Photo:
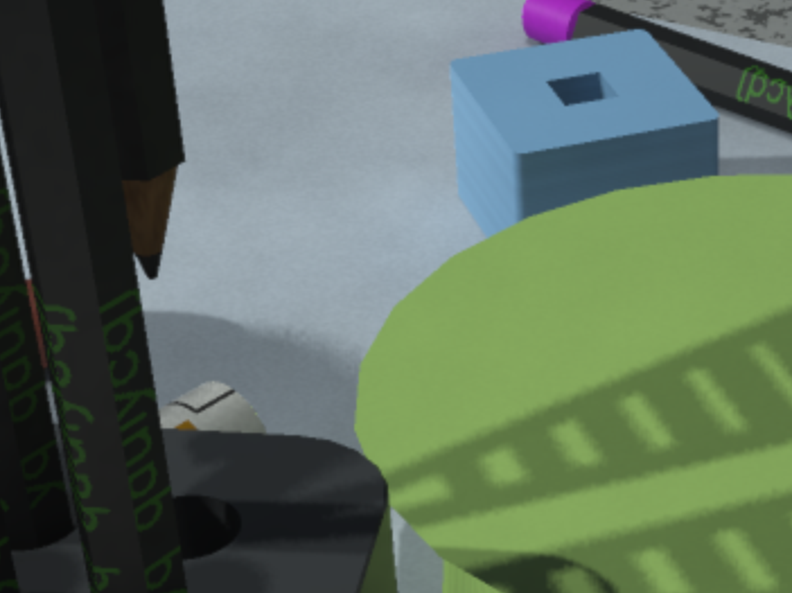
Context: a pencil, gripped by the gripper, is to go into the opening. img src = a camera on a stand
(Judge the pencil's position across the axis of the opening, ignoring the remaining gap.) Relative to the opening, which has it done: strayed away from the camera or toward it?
away

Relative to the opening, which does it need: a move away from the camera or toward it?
toward
